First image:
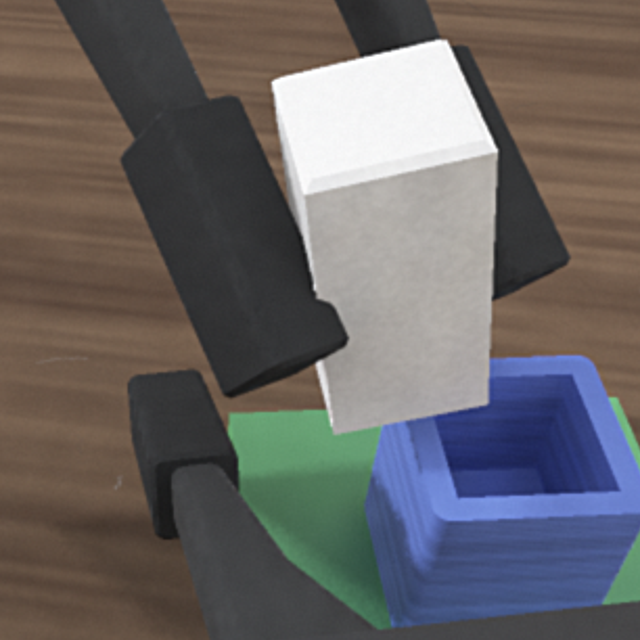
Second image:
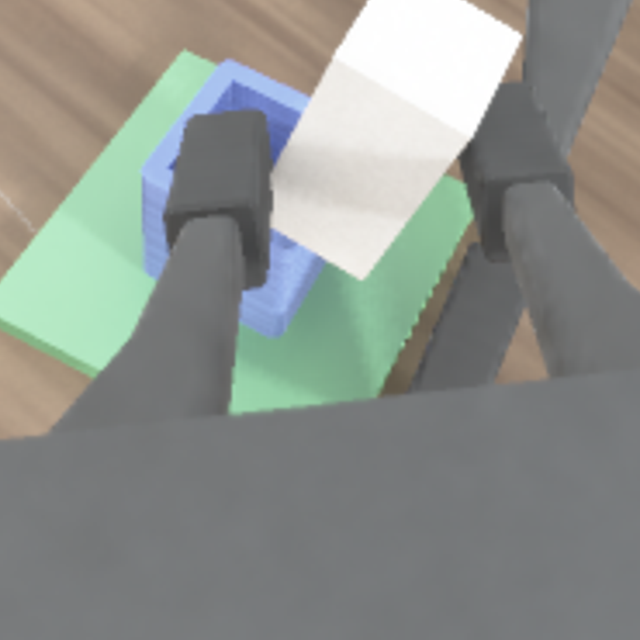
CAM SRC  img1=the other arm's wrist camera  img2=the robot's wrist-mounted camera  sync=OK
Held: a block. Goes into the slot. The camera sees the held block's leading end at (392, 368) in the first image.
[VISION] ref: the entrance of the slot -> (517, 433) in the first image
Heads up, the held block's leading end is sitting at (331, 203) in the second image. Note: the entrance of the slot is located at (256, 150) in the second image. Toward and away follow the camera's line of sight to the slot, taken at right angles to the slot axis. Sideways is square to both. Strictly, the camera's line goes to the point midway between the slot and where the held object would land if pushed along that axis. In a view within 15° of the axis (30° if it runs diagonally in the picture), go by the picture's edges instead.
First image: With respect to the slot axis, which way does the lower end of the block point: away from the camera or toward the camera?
away

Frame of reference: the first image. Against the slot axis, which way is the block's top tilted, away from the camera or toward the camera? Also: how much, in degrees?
toward, 8 degrees

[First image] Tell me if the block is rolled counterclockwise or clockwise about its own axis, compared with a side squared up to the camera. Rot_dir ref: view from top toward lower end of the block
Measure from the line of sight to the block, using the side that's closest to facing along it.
counterclockwise

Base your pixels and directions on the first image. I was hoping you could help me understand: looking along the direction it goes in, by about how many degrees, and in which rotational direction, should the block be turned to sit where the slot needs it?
2° clockwise

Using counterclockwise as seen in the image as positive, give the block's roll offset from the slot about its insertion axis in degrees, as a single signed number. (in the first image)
2

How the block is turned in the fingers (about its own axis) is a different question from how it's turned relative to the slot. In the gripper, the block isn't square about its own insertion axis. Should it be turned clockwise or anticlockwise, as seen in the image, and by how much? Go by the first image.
anticlockwise, 30°

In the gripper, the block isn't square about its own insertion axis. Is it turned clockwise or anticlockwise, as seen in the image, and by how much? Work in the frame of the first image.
clockwise, 30°

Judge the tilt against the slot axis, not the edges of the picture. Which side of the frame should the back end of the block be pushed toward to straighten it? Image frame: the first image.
Right

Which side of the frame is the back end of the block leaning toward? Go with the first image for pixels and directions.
Left
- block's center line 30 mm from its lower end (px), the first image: (379, 130)
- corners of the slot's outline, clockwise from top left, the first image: (422, 380), (571, 373), (620, 491), (457, 498)
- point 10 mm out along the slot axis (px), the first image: (542, 362)
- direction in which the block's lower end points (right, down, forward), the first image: [0.23, 0.61, 0.76]
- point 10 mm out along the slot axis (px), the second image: (261, 100)
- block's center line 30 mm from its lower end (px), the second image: (425, 54)
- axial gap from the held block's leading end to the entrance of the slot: 5 mm
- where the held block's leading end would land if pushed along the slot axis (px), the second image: (326, 225)
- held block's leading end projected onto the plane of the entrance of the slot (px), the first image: (385, 401)

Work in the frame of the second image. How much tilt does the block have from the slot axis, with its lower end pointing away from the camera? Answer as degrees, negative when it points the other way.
1
